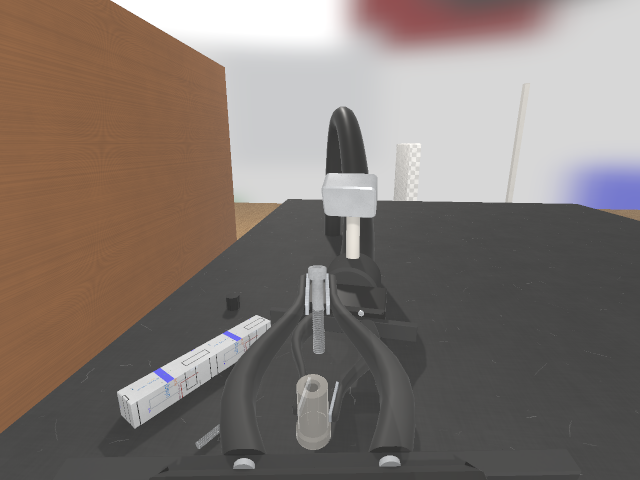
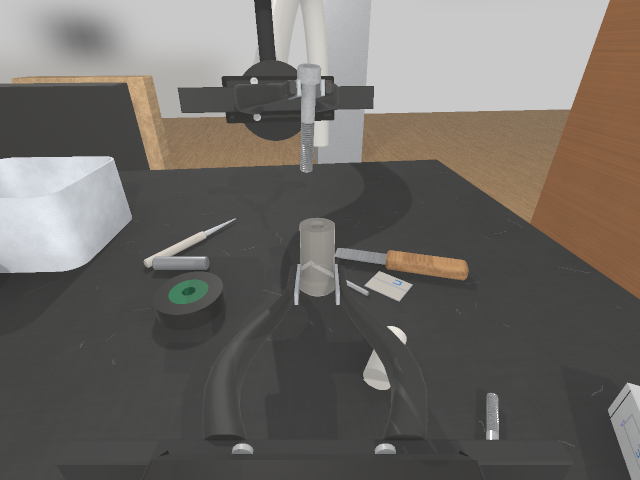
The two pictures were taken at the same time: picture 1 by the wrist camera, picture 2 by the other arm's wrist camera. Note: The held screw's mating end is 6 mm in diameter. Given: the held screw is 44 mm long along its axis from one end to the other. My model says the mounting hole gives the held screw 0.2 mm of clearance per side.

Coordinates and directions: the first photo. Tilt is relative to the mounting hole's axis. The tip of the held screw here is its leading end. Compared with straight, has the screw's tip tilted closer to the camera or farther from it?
Closer to the camera.

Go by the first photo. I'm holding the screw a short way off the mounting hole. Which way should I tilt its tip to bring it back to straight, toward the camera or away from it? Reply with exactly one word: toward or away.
away

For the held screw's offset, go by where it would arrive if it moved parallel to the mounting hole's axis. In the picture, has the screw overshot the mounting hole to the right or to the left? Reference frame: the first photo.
It has overshot to the right.

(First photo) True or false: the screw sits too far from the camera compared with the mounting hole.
False

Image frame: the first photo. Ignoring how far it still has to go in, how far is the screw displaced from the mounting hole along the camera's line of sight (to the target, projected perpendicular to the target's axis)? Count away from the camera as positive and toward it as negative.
-4.9 mm
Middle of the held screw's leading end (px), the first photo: [318, 351]
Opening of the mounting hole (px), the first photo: [312, 385]
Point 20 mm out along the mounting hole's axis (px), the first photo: [311, 356]
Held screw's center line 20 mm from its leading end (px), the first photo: [318, 313]
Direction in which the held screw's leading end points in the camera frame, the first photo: [0.02, 0.99, 0.10]
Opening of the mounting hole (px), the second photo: [317, 224]
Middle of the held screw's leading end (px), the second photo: [306, 169]
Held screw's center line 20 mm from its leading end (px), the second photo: [307, 127]
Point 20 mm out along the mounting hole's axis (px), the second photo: [317, 185]
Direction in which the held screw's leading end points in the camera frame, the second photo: [-0.05, 0.78, 0.62]
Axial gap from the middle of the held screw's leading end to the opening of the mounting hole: 26.7 mm
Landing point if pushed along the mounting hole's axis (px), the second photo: [307, 221]
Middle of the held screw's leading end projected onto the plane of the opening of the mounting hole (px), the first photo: [319, 392]
